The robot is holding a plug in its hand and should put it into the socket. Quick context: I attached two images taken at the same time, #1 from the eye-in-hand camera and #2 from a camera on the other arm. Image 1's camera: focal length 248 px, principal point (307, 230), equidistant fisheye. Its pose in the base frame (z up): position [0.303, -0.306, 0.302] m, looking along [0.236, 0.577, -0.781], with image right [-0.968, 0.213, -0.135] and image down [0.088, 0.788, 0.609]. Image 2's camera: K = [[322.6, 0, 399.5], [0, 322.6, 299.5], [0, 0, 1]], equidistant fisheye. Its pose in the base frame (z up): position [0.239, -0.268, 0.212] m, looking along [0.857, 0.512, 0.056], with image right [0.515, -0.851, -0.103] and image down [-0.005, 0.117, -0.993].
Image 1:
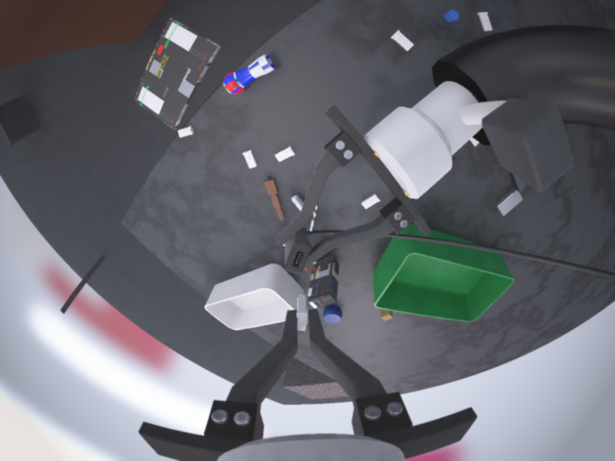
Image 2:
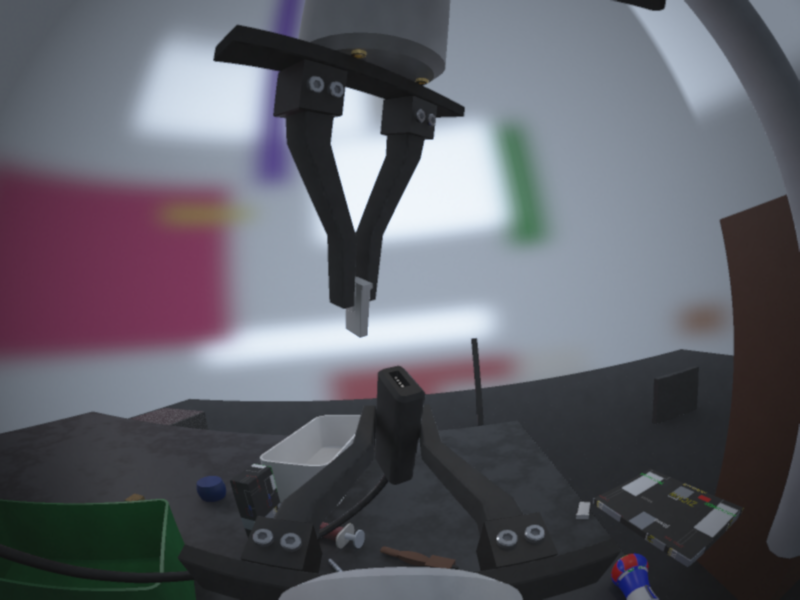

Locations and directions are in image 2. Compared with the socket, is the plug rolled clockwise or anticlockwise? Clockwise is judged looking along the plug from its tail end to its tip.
Anticlockwise

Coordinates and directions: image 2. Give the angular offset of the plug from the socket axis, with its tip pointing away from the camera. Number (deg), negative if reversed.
-1.9

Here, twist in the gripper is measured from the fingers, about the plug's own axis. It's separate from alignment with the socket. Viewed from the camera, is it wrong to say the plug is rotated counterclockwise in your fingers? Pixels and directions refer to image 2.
Yes

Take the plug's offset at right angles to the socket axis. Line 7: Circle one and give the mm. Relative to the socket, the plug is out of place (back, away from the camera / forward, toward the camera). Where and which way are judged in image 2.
Back, away from the camera, 17.0 mm

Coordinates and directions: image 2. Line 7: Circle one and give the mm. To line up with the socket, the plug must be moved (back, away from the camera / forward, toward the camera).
Forward, toward the camera, 17.0 mm

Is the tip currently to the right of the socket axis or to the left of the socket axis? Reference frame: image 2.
Left

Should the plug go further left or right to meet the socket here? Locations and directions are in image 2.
right

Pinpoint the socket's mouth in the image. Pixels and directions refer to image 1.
(298, 259)

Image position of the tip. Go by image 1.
(301, 301)

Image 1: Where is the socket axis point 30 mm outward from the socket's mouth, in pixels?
(300, 278)

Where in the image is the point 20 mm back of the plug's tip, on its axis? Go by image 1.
(301, 318)

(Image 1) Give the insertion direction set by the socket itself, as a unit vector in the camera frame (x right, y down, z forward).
[-0.08, -0.23, 0.97]

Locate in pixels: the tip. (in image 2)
(356, 332)

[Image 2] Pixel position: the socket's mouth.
(399, 378)

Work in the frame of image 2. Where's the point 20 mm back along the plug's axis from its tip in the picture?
(358, 288)

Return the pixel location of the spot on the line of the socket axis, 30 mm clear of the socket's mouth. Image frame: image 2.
(404, 311)

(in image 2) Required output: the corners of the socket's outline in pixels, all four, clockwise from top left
(388, 372), (398, 370), (411, 385), (400, 388)

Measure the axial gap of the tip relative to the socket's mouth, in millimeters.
11.5 mm

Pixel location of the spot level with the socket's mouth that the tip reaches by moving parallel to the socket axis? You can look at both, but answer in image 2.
(356, 354)

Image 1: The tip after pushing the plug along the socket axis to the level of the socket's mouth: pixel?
(300, 293)
